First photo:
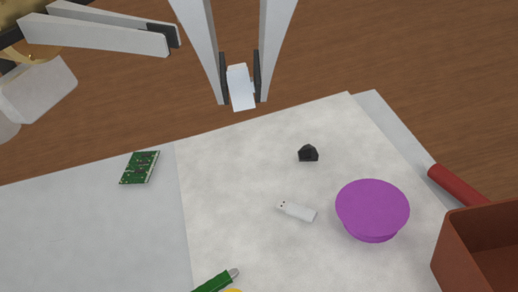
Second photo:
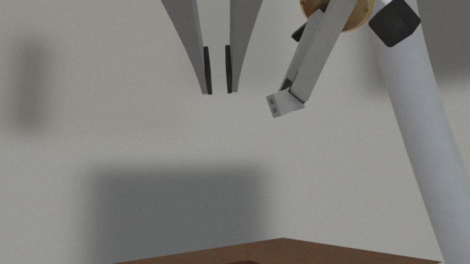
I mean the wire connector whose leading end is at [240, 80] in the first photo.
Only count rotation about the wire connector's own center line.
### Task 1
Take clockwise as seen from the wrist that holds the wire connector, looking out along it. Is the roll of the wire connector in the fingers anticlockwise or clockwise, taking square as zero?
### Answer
Anticlockwise

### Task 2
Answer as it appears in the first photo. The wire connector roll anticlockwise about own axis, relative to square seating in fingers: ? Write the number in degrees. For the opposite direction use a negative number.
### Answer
7.9

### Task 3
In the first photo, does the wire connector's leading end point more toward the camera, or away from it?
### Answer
Away
